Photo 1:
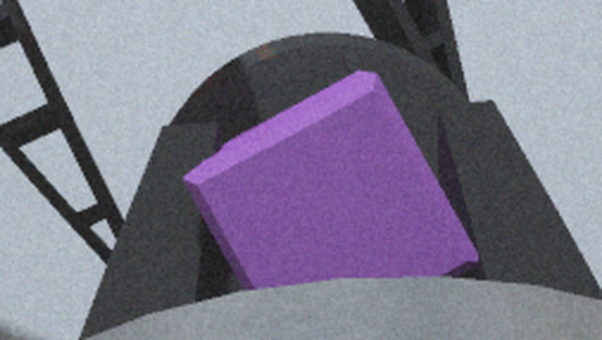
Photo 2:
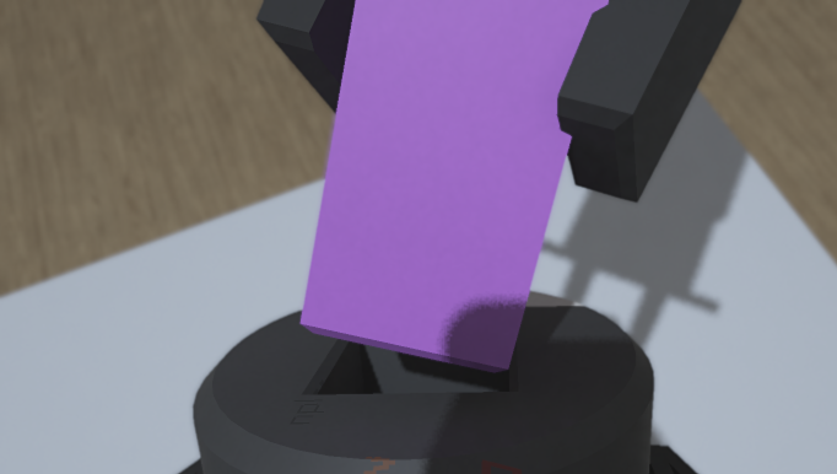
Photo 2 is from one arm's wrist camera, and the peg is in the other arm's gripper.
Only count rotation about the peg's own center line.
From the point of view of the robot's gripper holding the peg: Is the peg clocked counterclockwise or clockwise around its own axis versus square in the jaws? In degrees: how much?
24.5° counterclockwise
